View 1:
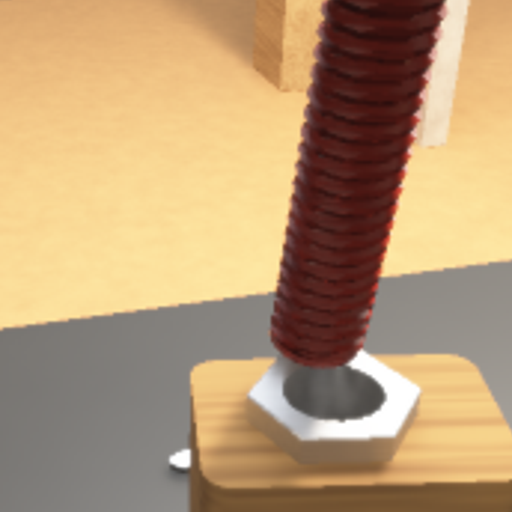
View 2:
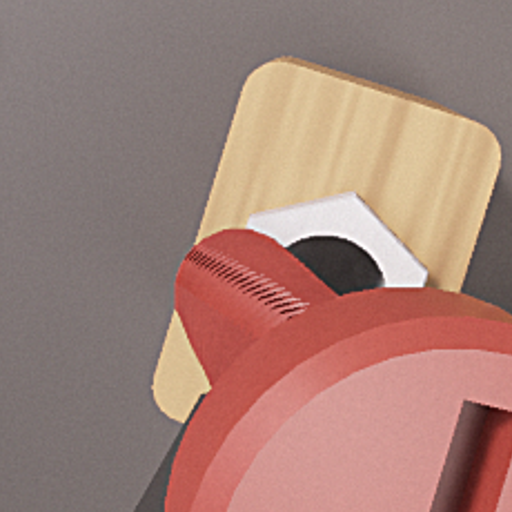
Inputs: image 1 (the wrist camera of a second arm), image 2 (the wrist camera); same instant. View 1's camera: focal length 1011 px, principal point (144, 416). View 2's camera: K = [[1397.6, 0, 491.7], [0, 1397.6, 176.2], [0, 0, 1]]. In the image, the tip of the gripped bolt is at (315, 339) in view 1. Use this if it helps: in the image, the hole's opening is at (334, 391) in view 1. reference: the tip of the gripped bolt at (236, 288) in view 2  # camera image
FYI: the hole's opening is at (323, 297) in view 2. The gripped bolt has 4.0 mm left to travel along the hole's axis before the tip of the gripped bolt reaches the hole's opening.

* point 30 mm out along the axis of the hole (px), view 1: (349, 254)
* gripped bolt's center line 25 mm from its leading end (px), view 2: (259, 319)
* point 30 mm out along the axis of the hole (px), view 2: (325, 336)
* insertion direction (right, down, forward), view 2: [-0.13, -0.10, 0.99]
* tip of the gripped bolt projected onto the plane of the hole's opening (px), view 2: (238, 284)
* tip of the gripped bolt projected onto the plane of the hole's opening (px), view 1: (314, 355)
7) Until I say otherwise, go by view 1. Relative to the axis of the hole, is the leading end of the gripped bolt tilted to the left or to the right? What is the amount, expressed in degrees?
4.8° left
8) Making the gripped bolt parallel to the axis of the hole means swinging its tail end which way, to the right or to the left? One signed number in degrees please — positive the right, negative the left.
-4.8
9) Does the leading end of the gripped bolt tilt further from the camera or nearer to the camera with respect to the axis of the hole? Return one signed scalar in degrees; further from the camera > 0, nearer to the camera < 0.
8.7
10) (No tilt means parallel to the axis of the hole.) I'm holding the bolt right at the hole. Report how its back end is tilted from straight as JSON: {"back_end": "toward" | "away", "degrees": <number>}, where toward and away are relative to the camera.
{"back_end": "toward", "degrees": 8.7}
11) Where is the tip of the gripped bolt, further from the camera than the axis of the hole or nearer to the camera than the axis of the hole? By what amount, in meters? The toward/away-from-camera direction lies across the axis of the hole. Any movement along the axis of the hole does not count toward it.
0.013 m further
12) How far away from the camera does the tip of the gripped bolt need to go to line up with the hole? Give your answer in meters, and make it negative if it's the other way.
-0.013
